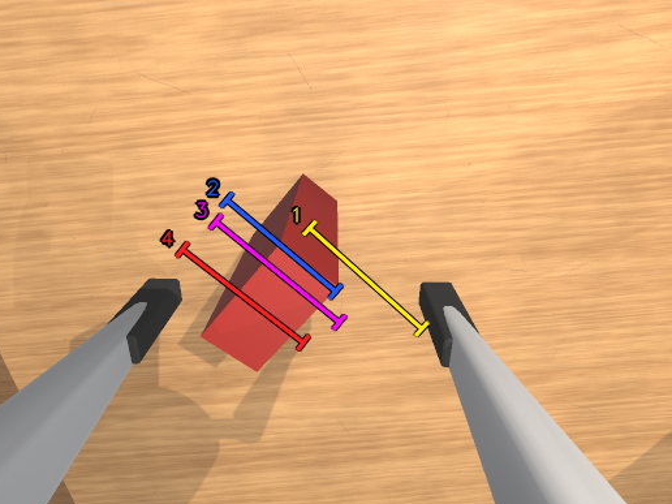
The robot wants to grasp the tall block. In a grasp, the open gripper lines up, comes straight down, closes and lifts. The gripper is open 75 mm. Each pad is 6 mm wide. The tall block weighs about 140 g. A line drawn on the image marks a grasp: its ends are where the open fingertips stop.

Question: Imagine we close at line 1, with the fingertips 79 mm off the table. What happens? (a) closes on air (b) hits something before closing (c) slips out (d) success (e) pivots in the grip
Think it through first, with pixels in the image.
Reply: Open fingertips: (309, 228) and (421, 328)
Way in: a finger hits the tall block at (279, 246).
Answer: b
